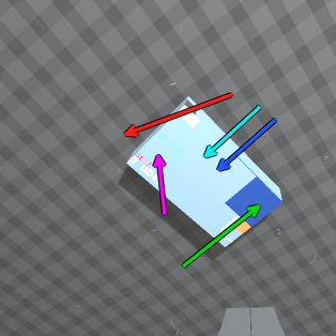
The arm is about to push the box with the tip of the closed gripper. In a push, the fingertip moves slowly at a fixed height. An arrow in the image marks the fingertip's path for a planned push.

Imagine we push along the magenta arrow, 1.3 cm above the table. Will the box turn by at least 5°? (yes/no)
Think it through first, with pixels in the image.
The push goes from [164, 213] to [158, 156].
In the image, it goes mostly up.
The center of mass is at [208, 176].
The push's line passes left of the center of mass.
Pushing up, left of the center of mass, turns it clockwise.
Answer: yes
